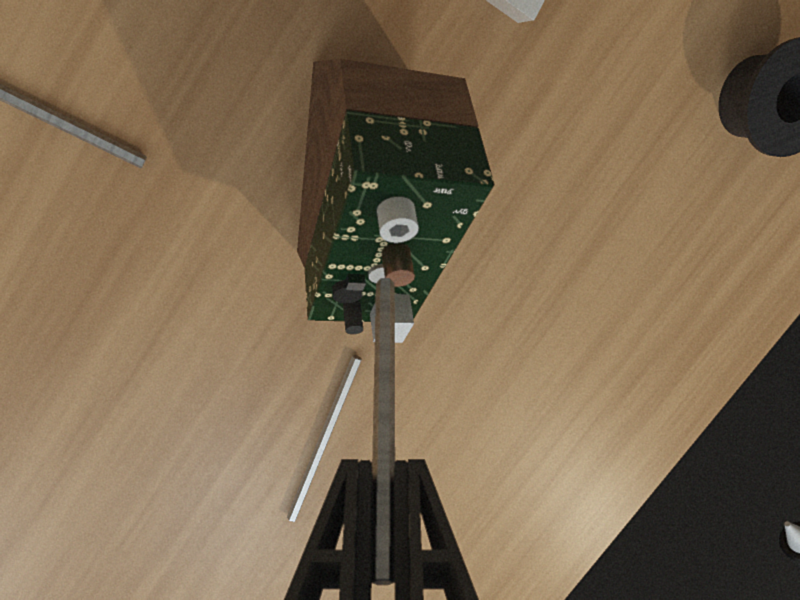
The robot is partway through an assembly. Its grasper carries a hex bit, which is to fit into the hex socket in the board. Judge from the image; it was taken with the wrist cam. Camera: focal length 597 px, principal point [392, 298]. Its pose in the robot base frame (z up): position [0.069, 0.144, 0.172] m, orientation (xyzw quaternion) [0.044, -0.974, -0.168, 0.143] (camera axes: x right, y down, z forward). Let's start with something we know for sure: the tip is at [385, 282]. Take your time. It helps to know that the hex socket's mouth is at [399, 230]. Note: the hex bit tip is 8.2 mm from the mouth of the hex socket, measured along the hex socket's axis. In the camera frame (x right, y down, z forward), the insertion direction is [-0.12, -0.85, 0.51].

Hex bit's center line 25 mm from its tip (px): [384, 395]
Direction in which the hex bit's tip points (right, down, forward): [0.00, -0.79, 0.61]
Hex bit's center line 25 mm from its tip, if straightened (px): [402, 401]
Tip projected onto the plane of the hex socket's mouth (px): [380, 248]
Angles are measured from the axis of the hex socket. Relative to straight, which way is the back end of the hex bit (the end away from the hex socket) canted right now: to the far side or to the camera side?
Camera side
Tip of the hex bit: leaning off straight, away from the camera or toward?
Away
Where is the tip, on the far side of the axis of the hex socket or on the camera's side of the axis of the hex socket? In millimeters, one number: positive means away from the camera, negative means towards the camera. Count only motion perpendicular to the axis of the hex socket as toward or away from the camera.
5
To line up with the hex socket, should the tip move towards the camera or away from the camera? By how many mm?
5 mm towards
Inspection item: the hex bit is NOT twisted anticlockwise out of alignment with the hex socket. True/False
False
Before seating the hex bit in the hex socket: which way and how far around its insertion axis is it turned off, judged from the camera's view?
counterclockwise 15.3°
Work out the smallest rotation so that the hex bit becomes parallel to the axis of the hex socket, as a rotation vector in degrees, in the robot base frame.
[-4, -7, 5]
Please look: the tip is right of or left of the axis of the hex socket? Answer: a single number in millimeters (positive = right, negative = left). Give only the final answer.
-4
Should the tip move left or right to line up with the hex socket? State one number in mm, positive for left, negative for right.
-4
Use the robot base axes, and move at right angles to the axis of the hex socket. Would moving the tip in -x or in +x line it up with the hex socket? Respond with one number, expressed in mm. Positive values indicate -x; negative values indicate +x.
2
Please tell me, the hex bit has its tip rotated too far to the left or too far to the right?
Too far to the right.
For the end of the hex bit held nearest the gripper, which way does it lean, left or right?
left
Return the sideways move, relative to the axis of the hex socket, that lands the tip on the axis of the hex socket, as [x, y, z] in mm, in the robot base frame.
[-2.2, -4.7, 3.8]
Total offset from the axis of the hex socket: 6 mm
